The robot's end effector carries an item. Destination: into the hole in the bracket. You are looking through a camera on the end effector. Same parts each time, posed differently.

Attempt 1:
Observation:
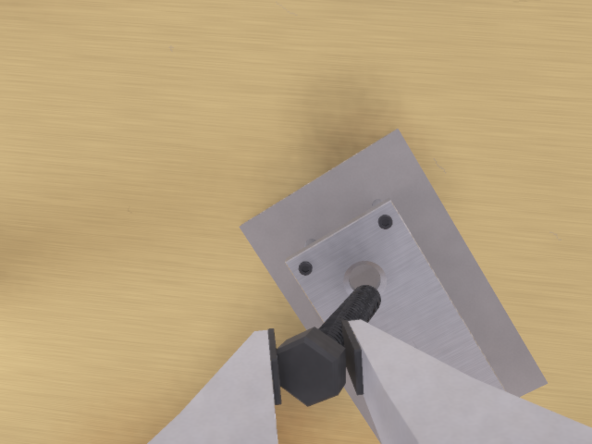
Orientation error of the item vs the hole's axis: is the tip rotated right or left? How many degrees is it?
right, 17°

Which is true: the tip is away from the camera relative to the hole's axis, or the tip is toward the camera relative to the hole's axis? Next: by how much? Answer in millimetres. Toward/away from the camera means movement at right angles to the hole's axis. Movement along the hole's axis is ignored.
away, 2 mm

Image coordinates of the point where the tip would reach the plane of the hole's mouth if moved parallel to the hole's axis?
(365, 287)

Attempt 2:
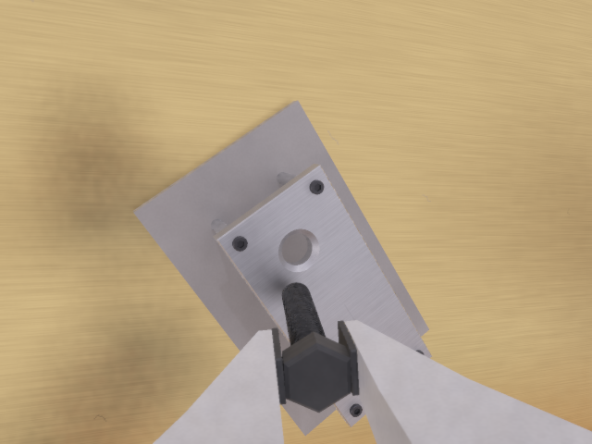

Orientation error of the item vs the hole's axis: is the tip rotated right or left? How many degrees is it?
right, 16°

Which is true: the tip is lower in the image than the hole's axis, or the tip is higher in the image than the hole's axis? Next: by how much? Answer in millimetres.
lower, 14 mm

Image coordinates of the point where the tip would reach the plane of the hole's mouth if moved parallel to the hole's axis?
(290, 290)

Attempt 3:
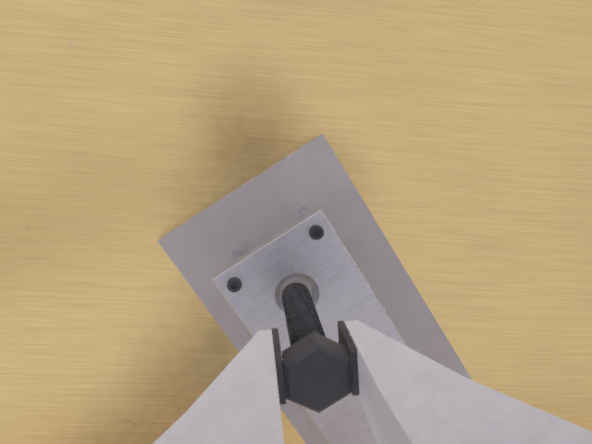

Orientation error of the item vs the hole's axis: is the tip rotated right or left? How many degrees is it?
0°

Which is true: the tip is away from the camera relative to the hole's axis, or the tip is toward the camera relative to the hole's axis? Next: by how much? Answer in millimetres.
0 mm

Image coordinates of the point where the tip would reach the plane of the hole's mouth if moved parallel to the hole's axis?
(295, 294)

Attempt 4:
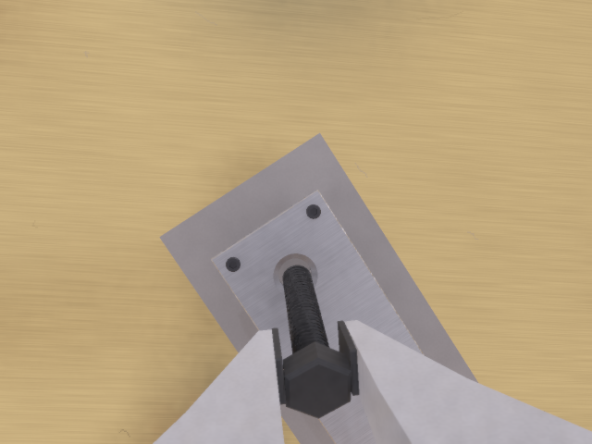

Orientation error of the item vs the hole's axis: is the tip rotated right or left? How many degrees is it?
left, 1°

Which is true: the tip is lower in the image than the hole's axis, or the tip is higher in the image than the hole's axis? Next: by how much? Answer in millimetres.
0 mm

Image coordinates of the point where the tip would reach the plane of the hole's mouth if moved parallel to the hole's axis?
(296, 275)

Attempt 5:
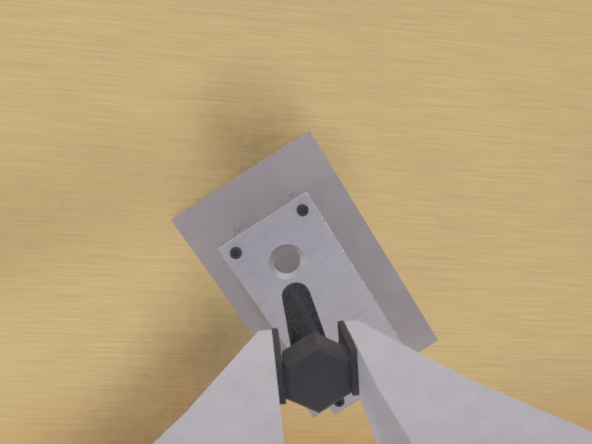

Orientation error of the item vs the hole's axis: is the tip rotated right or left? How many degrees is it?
0°

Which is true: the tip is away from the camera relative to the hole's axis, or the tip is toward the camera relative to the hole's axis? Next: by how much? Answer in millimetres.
0 mm

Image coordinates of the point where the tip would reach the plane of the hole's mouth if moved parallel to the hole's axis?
(287, 261)

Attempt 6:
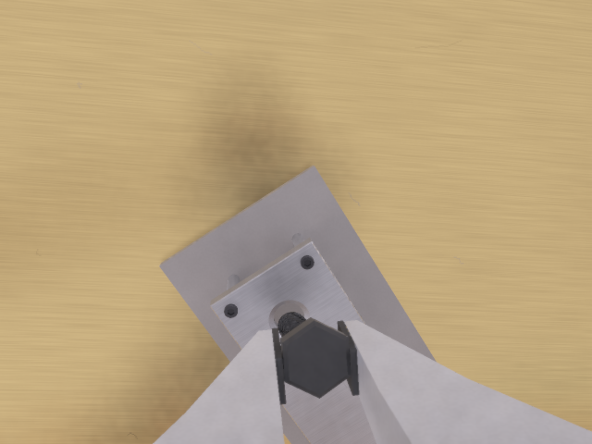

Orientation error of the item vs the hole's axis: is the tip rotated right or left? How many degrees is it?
left, 4°

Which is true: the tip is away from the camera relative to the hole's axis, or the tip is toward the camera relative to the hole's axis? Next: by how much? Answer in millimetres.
toward, 3 mm

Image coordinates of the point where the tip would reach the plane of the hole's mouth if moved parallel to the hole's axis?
(289, 311)

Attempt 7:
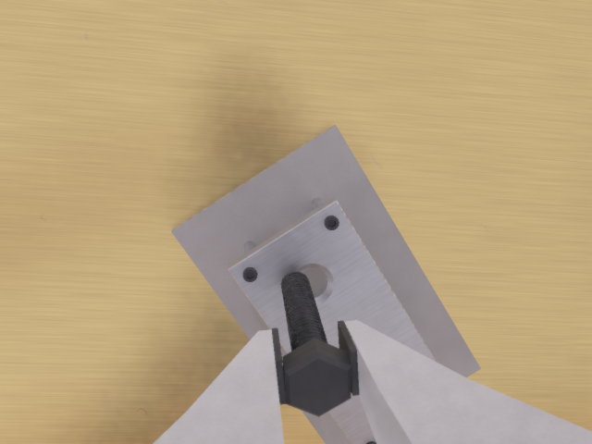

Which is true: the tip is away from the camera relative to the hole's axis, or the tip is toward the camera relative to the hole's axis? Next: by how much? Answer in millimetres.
toward, 3 mm

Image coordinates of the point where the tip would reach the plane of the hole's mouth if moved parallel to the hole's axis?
(294, 281)

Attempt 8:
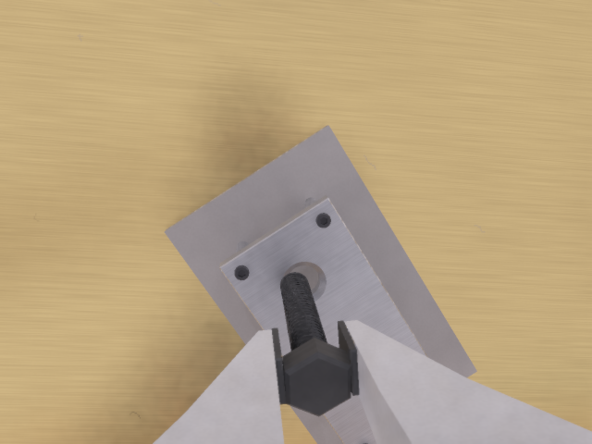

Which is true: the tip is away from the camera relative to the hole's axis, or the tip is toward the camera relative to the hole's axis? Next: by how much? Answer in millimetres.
toward, 1 mm

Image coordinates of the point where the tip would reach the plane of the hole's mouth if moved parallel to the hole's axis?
(293, 282)
